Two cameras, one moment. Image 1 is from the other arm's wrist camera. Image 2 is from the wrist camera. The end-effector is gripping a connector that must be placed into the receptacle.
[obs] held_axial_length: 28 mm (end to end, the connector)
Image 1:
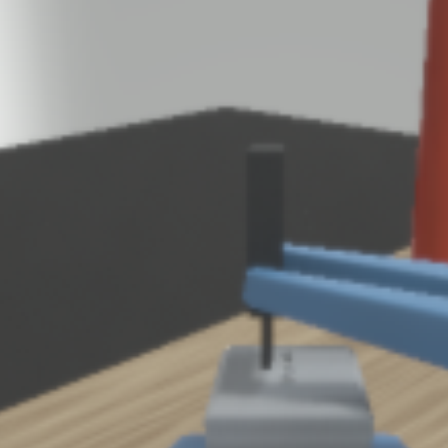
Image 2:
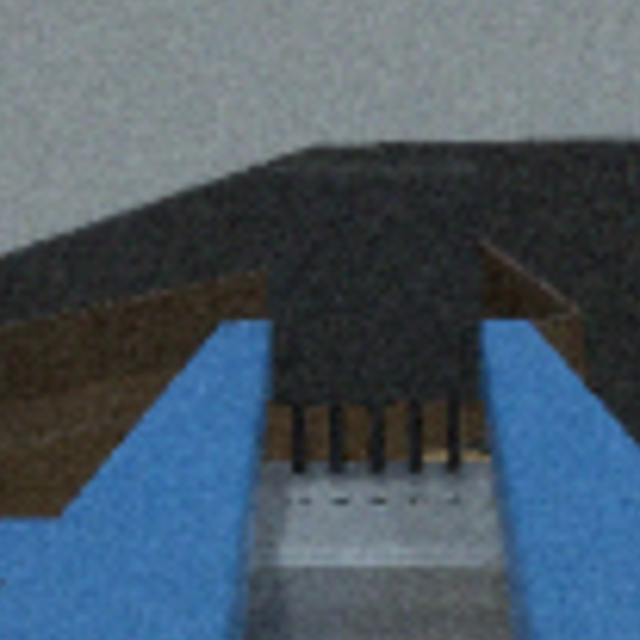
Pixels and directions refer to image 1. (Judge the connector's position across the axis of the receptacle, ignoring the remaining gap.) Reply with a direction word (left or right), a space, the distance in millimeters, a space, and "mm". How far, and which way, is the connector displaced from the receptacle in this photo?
left 2.6 mm
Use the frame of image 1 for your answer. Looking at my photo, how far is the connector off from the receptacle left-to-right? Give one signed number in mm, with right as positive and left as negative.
-2.6 mm
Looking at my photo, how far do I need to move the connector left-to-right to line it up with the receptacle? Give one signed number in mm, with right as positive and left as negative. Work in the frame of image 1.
+2.6 mm
